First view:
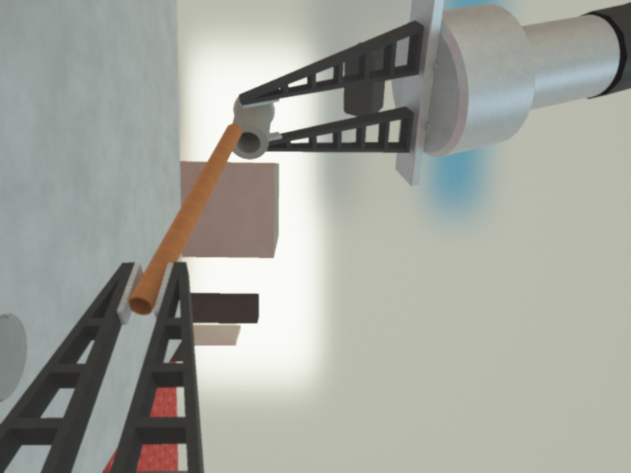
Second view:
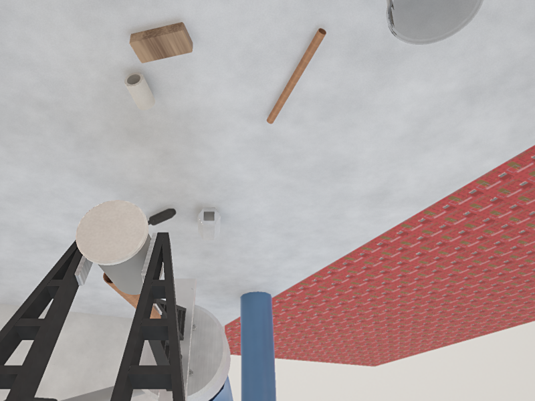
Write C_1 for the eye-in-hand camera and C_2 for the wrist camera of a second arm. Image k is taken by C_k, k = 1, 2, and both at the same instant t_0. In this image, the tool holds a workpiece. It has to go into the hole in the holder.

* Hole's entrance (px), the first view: (248, 142)
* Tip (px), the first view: (233, 130)
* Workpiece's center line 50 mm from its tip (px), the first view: (200, 193)
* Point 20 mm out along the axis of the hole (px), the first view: (244, 166)
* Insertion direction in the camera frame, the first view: [0.00, -0.64, 0.77]
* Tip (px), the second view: (111, 275)
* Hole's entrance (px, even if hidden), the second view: (137, 270)
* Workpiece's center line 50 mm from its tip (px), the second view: (136, 299)
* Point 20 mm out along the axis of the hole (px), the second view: (149, 288)
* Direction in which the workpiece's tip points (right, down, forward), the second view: [0.06, -0.41, -0.91]
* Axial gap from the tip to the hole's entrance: 14.6 mm
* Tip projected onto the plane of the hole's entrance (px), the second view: (100, 261)
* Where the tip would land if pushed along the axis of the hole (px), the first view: (237, 114)

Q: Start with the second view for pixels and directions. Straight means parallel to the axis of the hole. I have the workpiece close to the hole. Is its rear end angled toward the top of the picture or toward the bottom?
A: Top

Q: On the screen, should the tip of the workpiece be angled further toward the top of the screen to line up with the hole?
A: Yes

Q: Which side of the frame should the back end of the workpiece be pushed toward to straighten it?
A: Right

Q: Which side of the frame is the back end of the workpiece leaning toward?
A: Left

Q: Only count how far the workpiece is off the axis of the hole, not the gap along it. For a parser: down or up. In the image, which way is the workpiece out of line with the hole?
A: up

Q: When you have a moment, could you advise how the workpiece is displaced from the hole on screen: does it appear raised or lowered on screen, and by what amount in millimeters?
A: Raised, 3.5 mm

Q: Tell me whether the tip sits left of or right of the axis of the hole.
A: Left
